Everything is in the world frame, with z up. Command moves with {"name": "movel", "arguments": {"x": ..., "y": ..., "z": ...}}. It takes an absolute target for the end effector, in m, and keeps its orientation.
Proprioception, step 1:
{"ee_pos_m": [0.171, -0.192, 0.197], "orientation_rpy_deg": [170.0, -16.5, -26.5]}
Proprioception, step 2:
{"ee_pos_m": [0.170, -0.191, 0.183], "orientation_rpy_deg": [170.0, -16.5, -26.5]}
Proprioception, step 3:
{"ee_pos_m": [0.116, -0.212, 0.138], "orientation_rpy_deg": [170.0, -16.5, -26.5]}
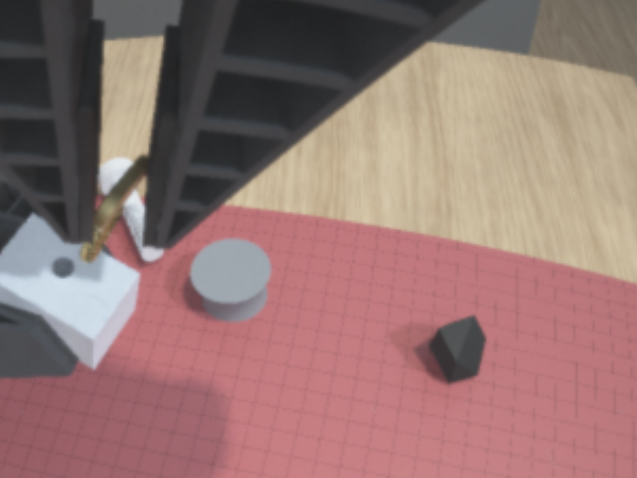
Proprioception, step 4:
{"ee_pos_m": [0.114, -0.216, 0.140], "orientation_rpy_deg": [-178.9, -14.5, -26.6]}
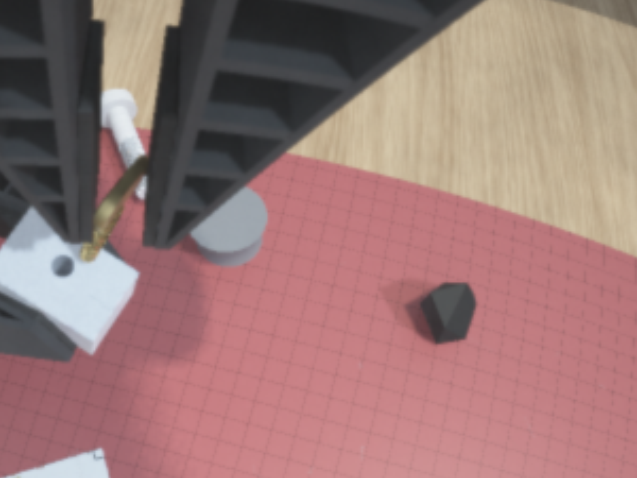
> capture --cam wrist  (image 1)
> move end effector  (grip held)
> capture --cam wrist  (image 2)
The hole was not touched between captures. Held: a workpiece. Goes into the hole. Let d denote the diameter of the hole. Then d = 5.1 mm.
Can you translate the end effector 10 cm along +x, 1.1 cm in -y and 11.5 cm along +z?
{"name": "movel", "arguments": {"x": 0.214, "y": -0.227, "z": 0.255}}
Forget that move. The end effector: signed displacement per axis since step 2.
[-0.056, -0.025, -0.043]
